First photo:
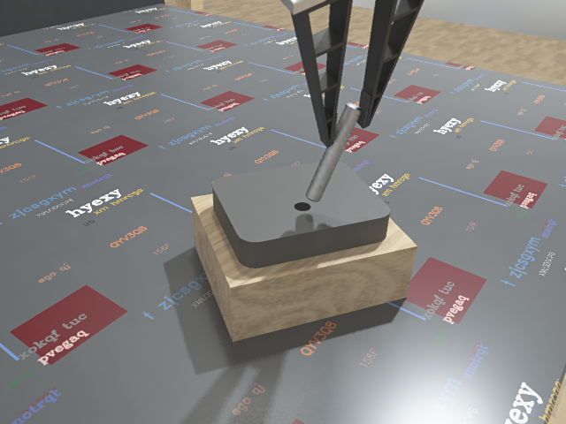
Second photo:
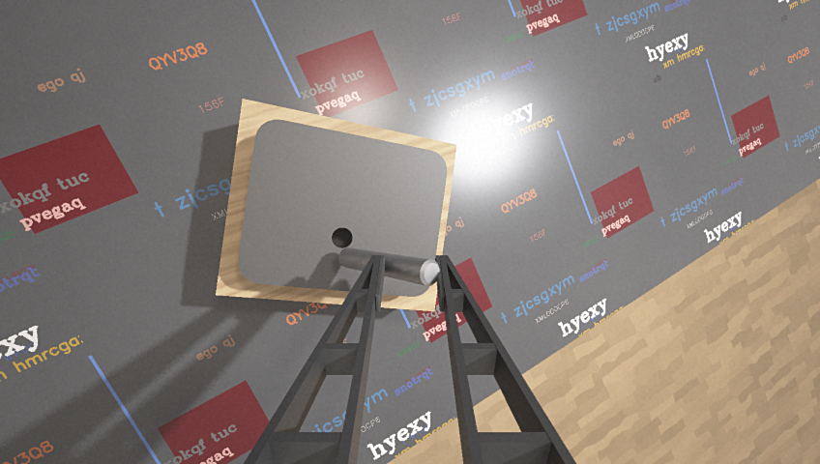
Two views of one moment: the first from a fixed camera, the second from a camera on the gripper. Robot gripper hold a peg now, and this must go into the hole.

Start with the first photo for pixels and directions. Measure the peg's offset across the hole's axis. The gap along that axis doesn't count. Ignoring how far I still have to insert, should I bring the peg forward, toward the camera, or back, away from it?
I should bring it back.
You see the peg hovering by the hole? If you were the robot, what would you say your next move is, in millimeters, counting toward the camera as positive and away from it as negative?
-7.6 mm
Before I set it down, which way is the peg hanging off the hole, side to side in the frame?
Right
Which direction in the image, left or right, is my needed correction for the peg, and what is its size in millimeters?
Left, 6.0 mm
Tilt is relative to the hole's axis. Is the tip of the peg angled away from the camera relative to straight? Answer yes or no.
no
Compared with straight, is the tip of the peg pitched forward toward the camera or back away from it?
The tip is pitched forward toward the camera.
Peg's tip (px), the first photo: [311, 199]
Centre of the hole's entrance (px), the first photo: [302, 206]
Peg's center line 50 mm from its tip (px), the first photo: [344, 129]
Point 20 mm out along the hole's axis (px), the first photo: [303, 180]
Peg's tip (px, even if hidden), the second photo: [346, 257]
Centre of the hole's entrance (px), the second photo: [342, 237]
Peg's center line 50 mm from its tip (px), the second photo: [406, 268]
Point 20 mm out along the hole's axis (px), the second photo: [346, 239]
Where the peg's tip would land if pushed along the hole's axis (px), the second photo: [344, 255]
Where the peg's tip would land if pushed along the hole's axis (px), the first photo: [311, 213]
